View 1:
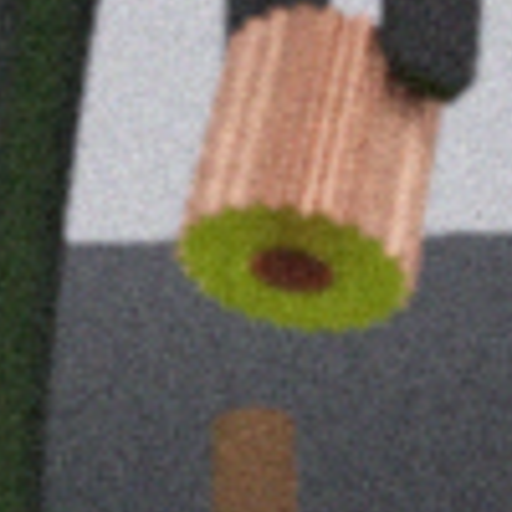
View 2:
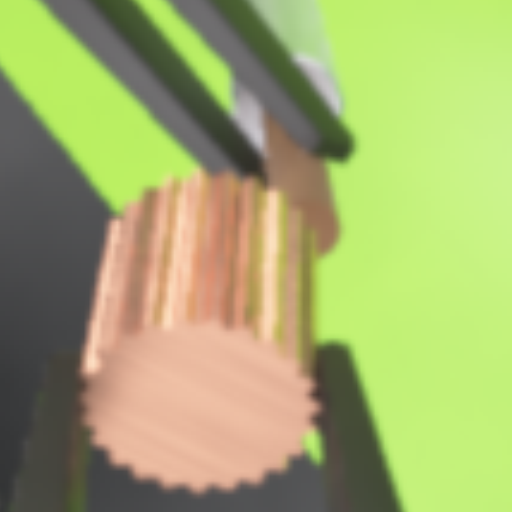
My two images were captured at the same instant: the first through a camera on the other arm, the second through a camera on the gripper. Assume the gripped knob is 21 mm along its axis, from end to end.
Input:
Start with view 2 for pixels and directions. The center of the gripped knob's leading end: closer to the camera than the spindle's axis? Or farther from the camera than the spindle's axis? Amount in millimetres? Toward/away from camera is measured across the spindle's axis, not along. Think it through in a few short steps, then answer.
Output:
View 2: leading end at [212, 255], spindle at [307, 231]
View 1: leading end at [292, 271], spindle at [253, 423]
Let g be the gap along the axis, d the offset away from view 2's camera, and s the offset to the right in view 2
s ≈ -9.9 mm
In view 2 it looks 0.8 mm out along the axis: 0.44 g + 0.89 d + 0.07 s = 0.8
In view 1 it looks 12.9 mm out along the axis: 0.93 g - 0.23 d - 0.29 s = 12.9
Solving: g = 10.0 mm, d = -3.3 mm
Answer: Closer, 3.3 mm
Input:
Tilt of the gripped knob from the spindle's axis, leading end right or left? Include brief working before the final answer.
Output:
Leading end at [212, 255]
20 mm back along its center line: [198, 400]
If it were straight, that would be at [214, 361]
The difference has a component of 19.9 px left
At about 11.57 px/mm, that's 19.9 / 11.57 = 1.7 mm
Its back end leans asin(1.7 / 20) = 5° that way, so its leading end points right
Answer: Right
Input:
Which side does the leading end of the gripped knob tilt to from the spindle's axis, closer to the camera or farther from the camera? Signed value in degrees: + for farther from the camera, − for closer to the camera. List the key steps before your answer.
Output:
Leading end at [212, 255]
20 mm back along its center line: [198, 400]
If it were straight, that would be at [214, 361]
The difference has a component of 40.9 px farther from the camera
At about 9.97 px/mm, that's 40.9 / 9.97 = 4.1 mm
Its back end leans asin(4.1 / 20) = 12° that way, so its leading end points closer to the camera
Answer: -12
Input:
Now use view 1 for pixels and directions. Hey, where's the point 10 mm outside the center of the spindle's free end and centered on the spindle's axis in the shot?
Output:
[251, 322]
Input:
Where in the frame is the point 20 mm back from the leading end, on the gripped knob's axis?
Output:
[332, 89]
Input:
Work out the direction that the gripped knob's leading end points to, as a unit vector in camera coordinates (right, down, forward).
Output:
[-0.18, 0.85, -0.49]
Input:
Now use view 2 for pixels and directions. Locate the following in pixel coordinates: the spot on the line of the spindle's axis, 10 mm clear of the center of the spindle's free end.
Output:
[314, 275]
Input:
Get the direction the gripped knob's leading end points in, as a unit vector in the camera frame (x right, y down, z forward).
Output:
[0.04, -0.56, 0.83]
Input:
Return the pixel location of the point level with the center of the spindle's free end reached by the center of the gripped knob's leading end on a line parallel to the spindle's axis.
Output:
[211, 211]
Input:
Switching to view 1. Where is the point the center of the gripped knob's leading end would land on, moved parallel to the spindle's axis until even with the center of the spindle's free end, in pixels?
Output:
[296, 378]
